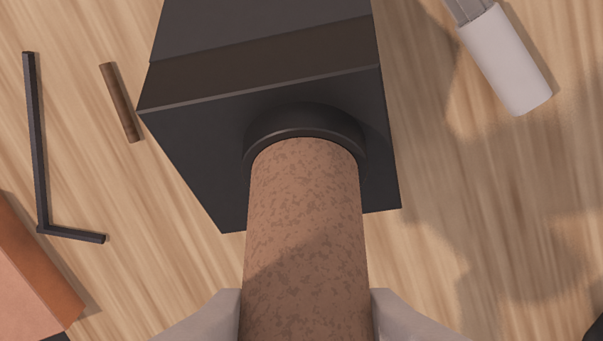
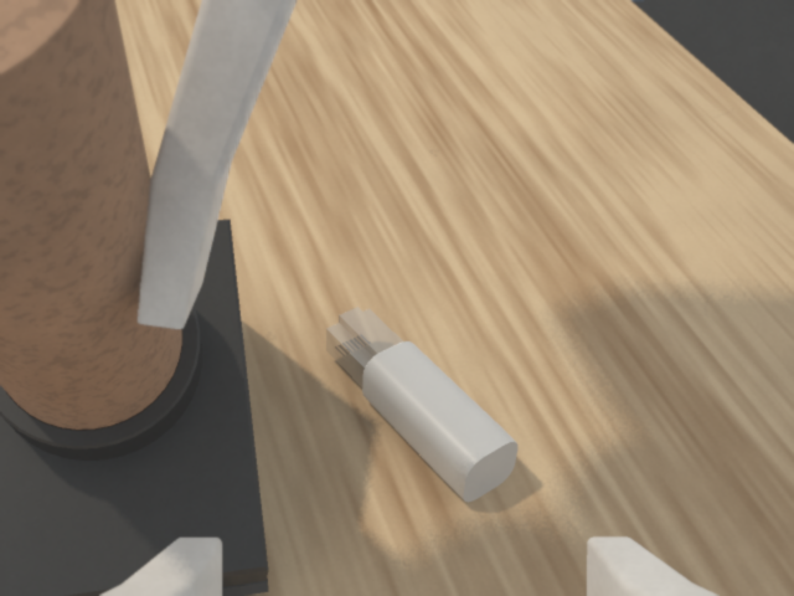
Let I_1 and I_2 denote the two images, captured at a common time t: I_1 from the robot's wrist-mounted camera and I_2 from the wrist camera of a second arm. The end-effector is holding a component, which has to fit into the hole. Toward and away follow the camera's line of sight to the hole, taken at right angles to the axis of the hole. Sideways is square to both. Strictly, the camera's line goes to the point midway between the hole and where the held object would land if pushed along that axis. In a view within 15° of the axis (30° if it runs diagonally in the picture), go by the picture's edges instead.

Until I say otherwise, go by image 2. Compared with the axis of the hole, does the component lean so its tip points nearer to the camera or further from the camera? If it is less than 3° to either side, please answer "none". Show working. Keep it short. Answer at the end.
If it were straight, the component would be seen about 20° from end-on
It's seen about 20° from end-on
Its tail end leans 20 - 20 = 0°
Answer: none
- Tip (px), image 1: (304, 173)
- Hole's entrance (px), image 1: (304, 173)
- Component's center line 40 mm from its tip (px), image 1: (305, 317)
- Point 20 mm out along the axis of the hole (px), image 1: (305, 237)
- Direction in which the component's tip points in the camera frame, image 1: [0.00, -0.77, 0.64]
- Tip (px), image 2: (89, 340)
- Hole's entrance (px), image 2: (89, 340)
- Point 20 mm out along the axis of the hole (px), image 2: (68, 296)
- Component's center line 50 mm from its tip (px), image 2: (20, 200)
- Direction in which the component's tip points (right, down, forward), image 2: [-0.14, 0.35, 0.93]
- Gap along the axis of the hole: 0.2 mm
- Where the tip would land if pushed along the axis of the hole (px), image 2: (89, 340)
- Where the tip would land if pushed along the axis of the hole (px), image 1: (304, 173)
